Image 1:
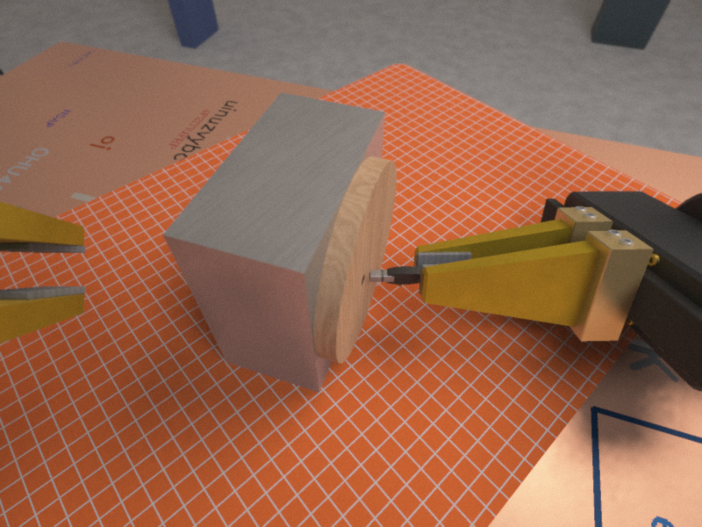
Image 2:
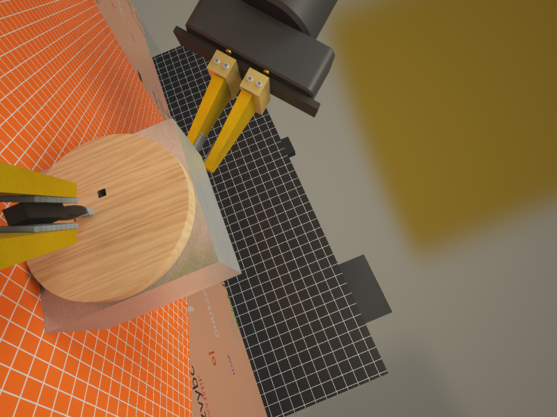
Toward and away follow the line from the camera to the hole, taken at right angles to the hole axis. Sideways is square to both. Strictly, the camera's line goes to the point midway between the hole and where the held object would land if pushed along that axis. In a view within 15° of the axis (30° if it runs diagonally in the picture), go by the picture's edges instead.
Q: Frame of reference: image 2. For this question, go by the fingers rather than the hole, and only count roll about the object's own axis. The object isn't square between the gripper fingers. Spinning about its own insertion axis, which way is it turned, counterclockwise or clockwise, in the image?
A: counterclockwise

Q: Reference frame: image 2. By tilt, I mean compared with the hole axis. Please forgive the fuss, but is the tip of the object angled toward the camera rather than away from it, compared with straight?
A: No

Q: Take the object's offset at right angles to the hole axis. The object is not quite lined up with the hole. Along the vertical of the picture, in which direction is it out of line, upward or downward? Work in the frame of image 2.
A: Downward

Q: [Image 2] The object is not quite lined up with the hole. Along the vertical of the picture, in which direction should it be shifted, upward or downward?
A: Upward

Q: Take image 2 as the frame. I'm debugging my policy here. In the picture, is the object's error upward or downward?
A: Downward

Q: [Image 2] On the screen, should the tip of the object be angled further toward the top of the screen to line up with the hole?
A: No
